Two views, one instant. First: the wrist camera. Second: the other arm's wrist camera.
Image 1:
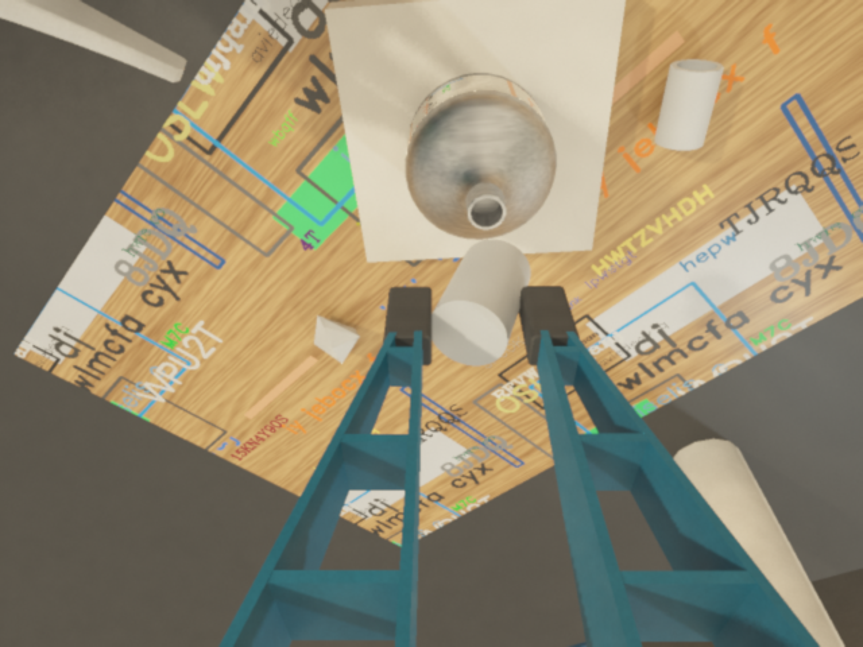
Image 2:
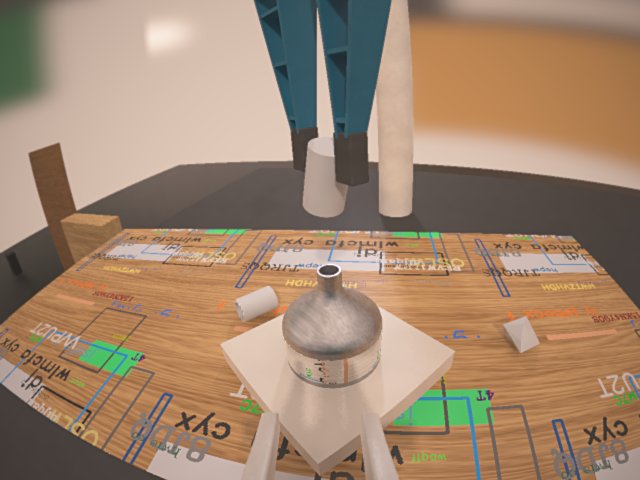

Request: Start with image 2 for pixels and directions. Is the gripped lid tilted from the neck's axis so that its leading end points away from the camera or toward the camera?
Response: away

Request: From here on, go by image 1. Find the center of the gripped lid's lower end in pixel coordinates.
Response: [496, 269]

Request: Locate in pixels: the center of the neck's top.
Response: [486, 213]

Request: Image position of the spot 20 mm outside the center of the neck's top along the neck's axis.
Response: [491, 243]

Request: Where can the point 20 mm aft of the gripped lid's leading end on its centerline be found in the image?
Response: [478, 309]

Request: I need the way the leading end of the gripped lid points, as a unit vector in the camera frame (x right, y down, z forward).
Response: [0.32, -0.58, 0.75]

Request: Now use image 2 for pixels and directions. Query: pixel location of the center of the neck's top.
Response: [328, 270]

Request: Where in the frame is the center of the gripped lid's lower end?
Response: [323, 205]

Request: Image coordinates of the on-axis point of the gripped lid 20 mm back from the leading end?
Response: [328, 168]

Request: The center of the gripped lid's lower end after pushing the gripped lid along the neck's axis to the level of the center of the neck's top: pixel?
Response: [327, 270]

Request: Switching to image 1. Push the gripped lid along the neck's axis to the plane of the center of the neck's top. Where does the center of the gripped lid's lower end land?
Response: [487, 210]
